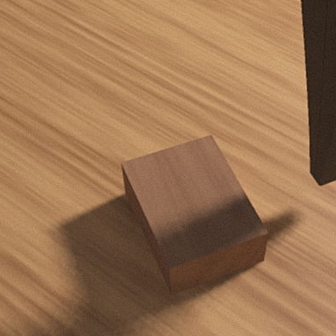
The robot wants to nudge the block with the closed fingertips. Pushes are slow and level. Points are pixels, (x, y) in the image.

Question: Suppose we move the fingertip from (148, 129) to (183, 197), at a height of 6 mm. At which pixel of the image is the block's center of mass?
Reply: (192, 211)

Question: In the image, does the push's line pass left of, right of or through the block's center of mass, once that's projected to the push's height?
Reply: Through it

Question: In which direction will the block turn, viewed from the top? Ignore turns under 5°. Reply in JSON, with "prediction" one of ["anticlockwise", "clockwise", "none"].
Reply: {"prediction": "none"}
